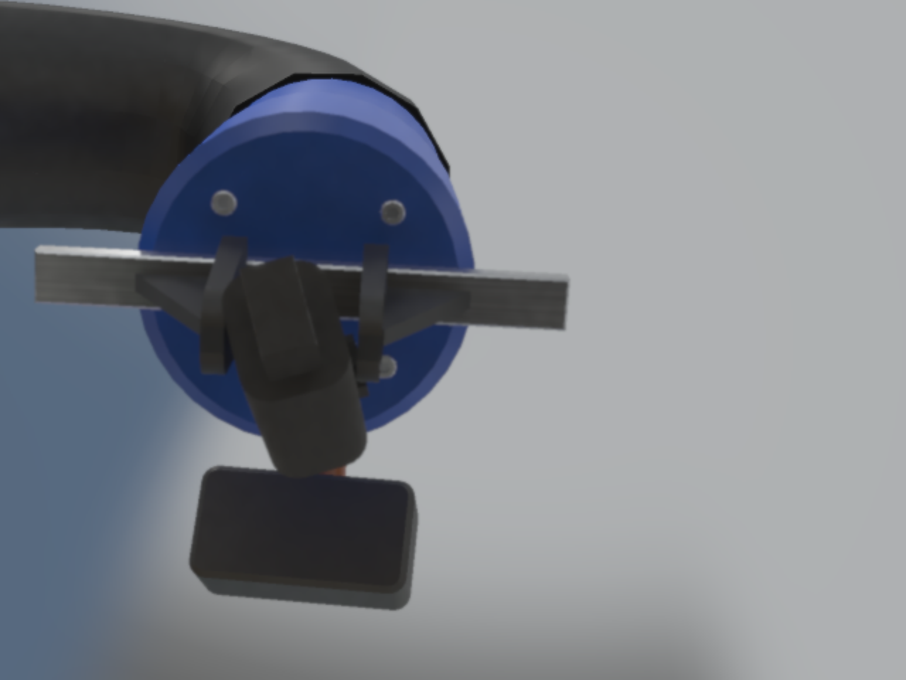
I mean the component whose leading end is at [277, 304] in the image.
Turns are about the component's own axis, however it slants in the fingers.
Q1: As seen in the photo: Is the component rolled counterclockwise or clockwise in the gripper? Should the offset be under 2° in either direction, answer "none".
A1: Counterclockwise
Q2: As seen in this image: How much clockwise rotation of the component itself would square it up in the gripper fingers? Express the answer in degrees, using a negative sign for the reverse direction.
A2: 17
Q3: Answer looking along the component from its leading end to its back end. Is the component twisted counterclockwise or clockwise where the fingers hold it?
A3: Counterclockwise
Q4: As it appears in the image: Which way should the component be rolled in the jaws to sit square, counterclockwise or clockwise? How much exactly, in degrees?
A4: Clockwise, 17°
